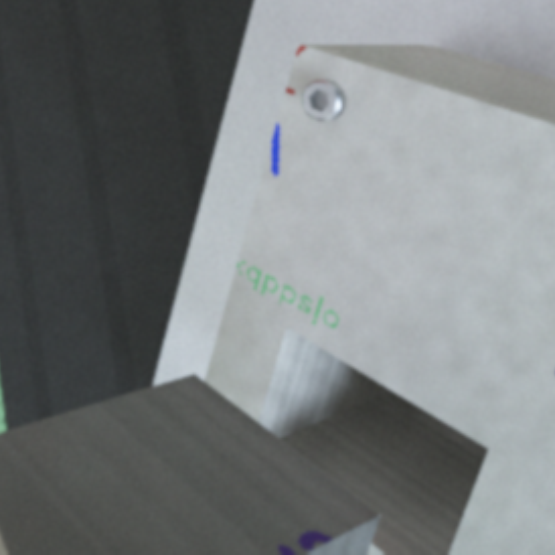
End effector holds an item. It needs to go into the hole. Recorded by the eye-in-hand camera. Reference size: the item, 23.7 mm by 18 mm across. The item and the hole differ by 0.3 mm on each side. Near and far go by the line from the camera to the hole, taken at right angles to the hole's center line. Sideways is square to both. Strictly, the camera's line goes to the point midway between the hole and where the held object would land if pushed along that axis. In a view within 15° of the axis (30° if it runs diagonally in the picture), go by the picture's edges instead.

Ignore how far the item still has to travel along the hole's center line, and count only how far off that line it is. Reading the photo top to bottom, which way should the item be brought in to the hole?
Toward the top
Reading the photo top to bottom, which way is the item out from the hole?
Toward the bottom
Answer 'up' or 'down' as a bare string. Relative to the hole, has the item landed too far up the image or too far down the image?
down
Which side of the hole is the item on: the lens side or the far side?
the far side
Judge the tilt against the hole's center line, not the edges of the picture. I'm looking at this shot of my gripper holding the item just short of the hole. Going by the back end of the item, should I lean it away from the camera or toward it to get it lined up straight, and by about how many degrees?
Toward the camera, 2.4°
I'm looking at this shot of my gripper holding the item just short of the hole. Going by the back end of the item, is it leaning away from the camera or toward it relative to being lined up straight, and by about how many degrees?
Away from the camera, 2.4°
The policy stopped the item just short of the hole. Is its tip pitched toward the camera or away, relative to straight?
Its tip is pitched toward the camera.
